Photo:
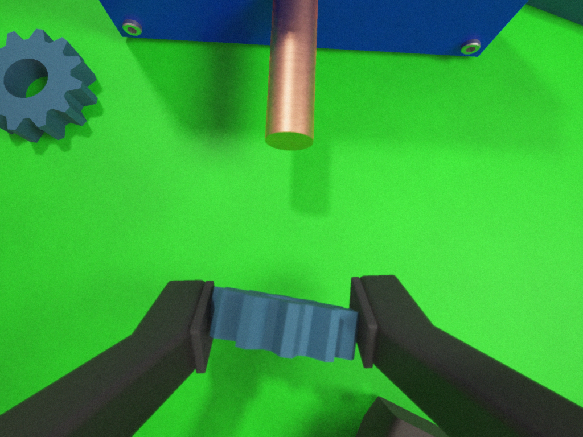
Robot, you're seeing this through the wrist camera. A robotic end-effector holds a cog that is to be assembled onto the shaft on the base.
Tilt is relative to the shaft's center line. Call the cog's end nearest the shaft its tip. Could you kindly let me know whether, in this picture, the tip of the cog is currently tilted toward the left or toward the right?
The tip is tilted toward the right.
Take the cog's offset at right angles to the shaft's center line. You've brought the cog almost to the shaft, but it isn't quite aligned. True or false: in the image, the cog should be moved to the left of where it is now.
True
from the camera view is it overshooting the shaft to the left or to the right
to the right
